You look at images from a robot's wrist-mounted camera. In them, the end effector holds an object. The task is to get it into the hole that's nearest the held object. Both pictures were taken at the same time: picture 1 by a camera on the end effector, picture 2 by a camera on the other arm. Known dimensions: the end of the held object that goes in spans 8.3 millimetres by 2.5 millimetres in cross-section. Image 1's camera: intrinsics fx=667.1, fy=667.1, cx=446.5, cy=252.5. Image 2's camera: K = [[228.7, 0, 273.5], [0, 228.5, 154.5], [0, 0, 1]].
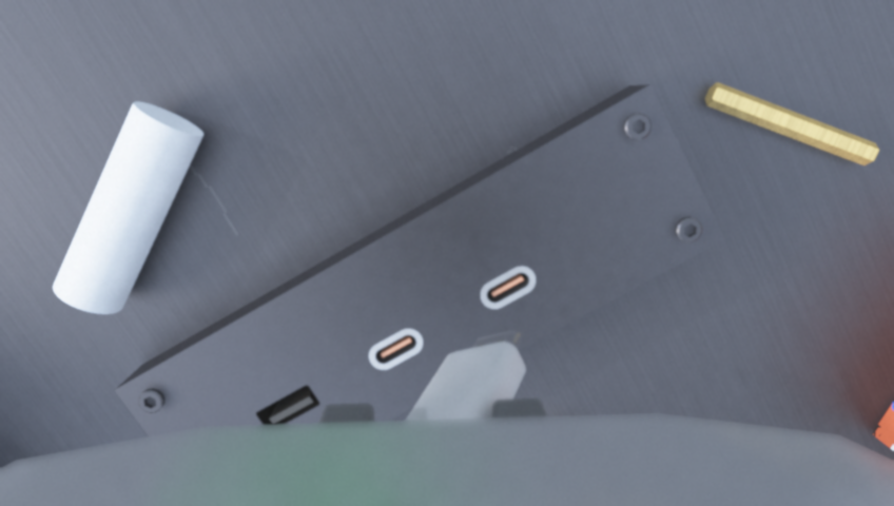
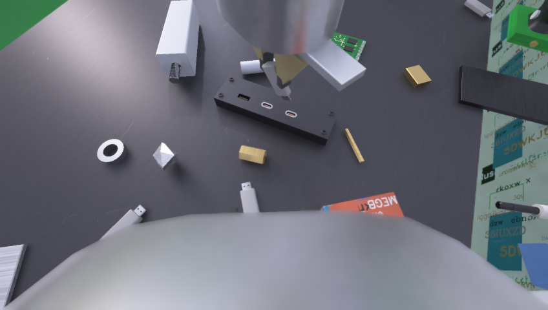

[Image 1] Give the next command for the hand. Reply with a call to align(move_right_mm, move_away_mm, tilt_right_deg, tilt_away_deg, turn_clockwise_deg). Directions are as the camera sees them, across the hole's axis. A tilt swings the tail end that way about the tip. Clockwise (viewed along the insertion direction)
align(4.3, -1.7, 25, -6, -5)

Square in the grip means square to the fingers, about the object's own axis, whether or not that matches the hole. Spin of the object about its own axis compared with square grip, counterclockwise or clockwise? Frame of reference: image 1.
Counterclockwise
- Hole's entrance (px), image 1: (508, 287)
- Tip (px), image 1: (499, 339)
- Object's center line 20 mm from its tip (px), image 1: (457, 414)
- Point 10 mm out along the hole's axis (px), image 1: (514, 303)
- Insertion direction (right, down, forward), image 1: [-0.02, -0.23, 0.97]
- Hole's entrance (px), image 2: (291, 113)
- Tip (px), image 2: (287, 99)
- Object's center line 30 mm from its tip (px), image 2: (273, 71)
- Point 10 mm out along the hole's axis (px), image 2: (291, 107)
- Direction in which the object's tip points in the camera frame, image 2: [0.41, 0.54, 0.74]
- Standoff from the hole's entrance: 20 mm
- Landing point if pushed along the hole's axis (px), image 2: (286, 112)
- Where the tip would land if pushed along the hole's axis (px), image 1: (489, 302)
